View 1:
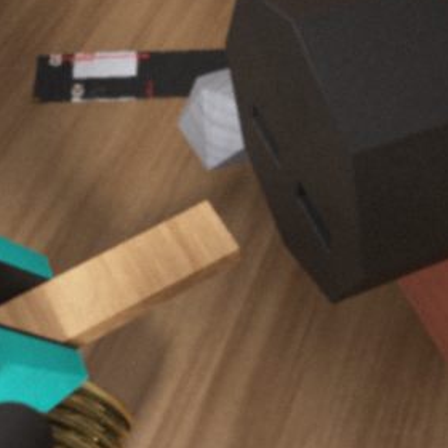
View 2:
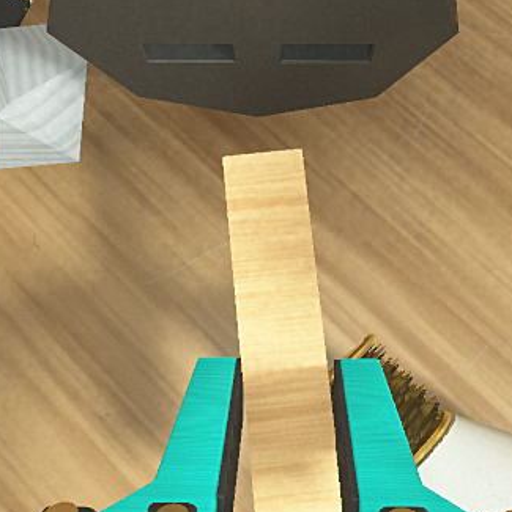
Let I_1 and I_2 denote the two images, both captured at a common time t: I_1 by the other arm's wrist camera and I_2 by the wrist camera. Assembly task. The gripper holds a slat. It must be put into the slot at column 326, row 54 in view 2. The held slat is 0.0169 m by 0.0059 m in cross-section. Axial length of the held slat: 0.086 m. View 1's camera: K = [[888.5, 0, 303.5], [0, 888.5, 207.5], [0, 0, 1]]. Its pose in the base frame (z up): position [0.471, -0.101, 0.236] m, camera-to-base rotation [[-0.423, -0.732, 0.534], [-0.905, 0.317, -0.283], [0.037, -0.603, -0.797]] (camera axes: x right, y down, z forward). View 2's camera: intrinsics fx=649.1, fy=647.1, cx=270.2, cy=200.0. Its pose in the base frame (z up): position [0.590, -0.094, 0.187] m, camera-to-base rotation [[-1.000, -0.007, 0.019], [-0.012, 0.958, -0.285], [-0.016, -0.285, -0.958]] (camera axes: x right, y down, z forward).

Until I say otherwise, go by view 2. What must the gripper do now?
Tilt the slat's back end 6.4° left and 5.4° to the near side, pivoting on its tip. Move the slat 13.4 mm right and 12.8 mm to the near side. Then guide it straight in.
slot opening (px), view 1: (312, 215)
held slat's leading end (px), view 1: (224, 230)
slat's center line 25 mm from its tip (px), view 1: (134, 277)
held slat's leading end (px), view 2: (262, 155)
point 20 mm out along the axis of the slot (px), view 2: (327, 144)
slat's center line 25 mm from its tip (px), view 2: (274, 270)
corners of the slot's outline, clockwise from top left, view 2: (282, 45), (372, 45), (368, 62), (282, 62)
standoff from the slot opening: 17.4 mm
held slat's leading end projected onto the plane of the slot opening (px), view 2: (263, 82)
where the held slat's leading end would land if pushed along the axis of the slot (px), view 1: (288, 207)
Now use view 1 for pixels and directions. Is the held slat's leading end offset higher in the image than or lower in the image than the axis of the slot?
higher
